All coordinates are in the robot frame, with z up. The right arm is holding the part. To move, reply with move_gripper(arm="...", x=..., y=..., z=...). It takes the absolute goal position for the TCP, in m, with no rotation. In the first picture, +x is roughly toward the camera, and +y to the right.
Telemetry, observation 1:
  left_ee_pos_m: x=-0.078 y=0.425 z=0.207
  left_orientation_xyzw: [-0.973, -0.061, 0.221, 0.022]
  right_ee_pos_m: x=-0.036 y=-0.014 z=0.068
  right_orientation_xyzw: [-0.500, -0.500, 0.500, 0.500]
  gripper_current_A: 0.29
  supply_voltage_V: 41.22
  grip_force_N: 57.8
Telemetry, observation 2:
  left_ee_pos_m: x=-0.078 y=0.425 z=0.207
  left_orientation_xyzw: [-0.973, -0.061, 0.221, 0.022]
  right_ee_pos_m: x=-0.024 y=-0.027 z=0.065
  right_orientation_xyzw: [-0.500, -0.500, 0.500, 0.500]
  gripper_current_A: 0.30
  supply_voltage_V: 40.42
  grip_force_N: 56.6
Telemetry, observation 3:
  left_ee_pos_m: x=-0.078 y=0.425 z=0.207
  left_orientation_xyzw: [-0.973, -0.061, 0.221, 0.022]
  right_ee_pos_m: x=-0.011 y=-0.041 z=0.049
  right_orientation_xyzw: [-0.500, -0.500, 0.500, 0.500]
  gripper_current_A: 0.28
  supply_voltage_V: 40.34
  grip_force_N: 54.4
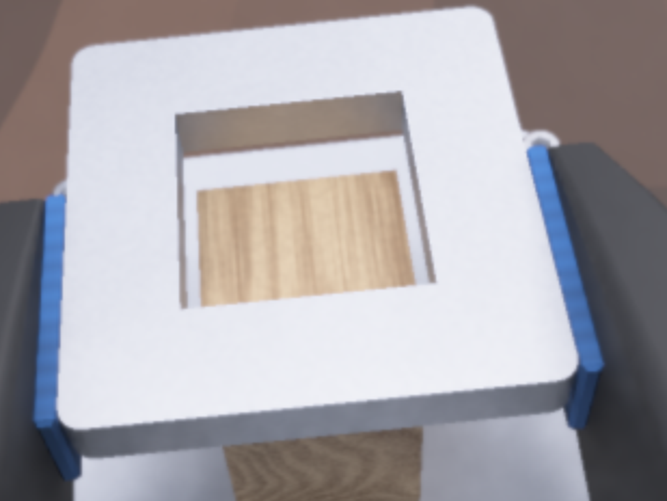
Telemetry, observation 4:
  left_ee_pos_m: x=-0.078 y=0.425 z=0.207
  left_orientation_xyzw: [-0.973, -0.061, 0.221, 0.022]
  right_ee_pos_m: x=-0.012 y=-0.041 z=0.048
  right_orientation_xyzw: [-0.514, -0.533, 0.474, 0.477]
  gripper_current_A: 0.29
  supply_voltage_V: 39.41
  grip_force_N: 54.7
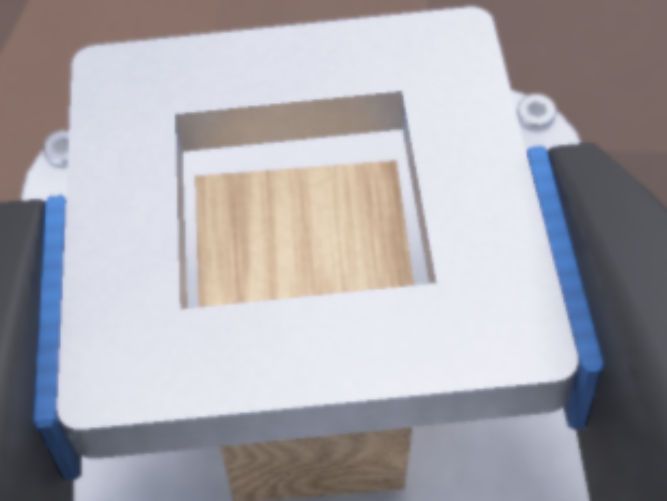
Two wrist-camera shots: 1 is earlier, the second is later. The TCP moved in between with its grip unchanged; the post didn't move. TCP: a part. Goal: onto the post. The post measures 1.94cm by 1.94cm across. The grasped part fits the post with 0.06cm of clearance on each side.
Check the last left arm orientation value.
[-0.973, -0.061, 0.221, 0.022]
